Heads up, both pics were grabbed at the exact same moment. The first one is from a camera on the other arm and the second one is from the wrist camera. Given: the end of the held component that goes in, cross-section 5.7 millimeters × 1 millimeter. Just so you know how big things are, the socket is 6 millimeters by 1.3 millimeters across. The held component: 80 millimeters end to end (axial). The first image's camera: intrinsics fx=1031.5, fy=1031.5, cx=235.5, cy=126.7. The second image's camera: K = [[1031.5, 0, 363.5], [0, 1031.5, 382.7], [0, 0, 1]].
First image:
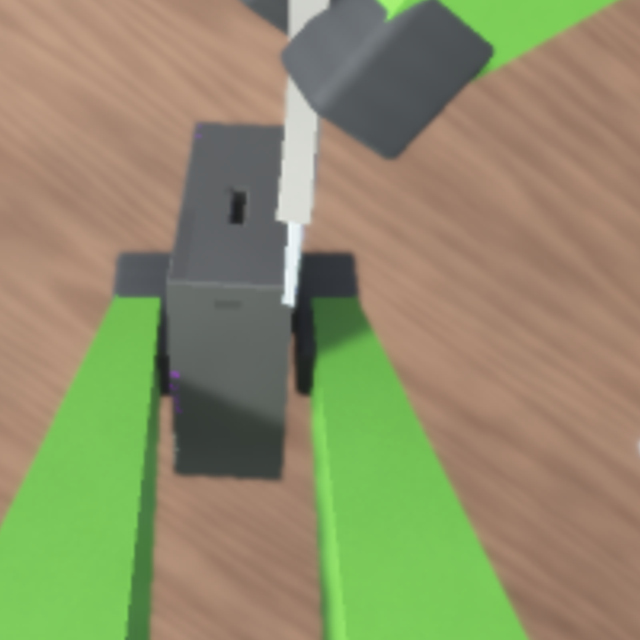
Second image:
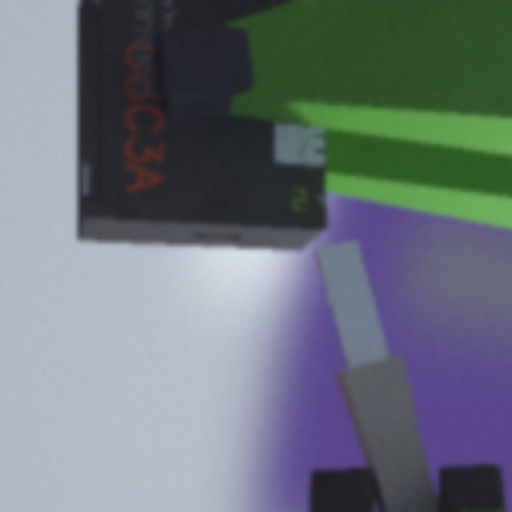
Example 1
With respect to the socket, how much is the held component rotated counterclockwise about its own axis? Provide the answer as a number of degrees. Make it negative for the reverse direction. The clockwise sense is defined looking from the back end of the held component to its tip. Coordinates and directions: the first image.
-5
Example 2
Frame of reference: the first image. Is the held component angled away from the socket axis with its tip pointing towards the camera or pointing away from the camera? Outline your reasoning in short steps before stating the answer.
Tip at [291, 281]
20 mm back along its center line: [301, 149]
If it were straight, that would be at [300, 108]
The difference has a component of 33.5 px towards the camera
At about 6.52 px/mm, that's 33.5 / 6.52 = 5.1 mm
Its back end leans asin(5.1 / 20) = 15° that way, so its tip points away from the camera
Answer: Away
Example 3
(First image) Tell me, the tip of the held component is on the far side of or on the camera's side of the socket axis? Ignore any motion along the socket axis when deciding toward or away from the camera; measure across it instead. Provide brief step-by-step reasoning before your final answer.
The first image: tip at [291, 281], socket at [239, 205]
The second image: tip at [335, 245], socket at [216, 236]
Let g be the gap along the axis, d the offset away from the first image's camera, and s the offset to the right in the first image
s ≈ 5.7 mm
In the first image it looks -7.3 mm out along the axis: 0.79 g + 0.62 d - 0.02 s = -7.3
In the second image it looks 14.7 mm across the axis (right is positive): -0.99 d + 0.15 s = 14.7
Solving: g = 1.9 mm, d = -14.0 mm
Answer: Camera's side
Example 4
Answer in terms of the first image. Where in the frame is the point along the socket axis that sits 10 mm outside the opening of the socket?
[240, 130]
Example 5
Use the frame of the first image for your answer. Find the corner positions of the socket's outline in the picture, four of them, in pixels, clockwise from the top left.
[235, 188], [246, 189], [243, 223], [231, 222]
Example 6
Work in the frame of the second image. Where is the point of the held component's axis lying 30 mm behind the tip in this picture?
[400, 476]
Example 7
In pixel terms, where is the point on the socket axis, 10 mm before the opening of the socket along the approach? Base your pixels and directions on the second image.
[217, 314]
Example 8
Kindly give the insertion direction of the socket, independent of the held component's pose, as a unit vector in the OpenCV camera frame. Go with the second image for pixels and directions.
[-0.02, -1.00, 0.09]
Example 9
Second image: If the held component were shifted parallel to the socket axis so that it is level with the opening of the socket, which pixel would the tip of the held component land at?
[334, 231]
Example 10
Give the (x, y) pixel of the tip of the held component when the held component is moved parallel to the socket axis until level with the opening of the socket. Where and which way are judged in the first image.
[291, 294]
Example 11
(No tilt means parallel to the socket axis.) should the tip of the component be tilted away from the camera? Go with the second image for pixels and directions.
yes
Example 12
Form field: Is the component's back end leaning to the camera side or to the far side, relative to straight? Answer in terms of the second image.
The back end leans 3° to the far side.
